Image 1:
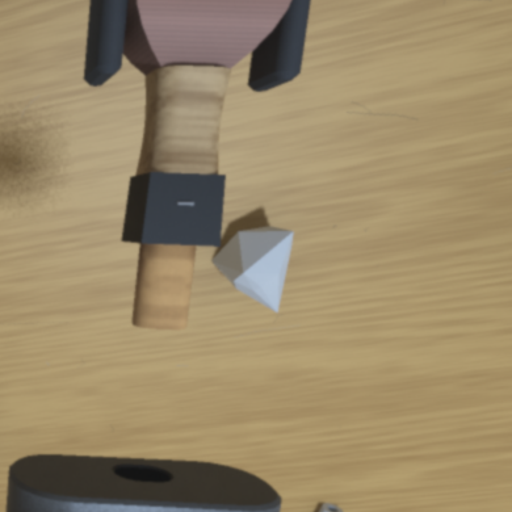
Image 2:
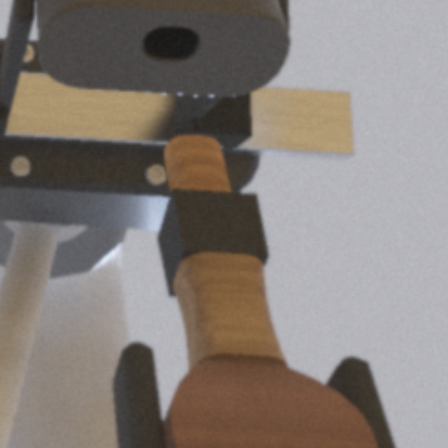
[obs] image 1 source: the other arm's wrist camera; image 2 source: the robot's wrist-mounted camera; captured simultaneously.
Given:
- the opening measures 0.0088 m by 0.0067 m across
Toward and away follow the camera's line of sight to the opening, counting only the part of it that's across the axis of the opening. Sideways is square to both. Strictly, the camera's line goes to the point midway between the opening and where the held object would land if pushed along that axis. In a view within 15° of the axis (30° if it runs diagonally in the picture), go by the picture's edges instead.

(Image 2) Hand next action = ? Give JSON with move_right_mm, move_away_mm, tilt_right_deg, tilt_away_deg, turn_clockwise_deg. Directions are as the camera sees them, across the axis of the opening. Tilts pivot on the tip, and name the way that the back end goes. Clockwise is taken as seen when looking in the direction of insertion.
{"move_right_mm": 0.0, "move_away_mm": 0.0, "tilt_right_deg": 0, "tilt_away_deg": 0, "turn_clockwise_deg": 0}
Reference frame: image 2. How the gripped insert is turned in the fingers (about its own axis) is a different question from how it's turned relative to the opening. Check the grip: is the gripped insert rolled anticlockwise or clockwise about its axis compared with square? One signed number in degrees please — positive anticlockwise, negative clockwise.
0
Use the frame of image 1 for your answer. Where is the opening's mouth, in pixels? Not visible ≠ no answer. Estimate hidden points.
(142, 472)
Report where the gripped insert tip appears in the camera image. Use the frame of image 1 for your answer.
(158, 326)
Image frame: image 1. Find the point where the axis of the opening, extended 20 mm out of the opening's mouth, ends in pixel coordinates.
(155, 351)
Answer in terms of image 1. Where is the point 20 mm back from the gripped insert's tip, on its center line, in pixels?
(173, 193)
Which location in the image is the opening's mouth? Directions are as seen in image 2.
(170, 44)
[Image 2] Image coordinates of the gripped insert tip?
(191, 149)
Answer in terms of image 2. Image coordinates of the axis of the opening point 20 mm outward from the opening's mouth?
(188, 130)
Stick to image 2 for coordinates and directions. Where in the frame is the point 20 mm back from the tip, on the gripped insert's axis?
(214, 261)
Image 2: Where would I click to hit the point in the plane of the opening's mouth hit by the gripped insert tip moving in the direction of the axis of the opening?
(170, 44)
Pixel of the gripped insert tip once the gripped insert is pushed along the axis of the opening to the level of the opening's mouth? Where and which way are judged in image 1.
(142, 472)
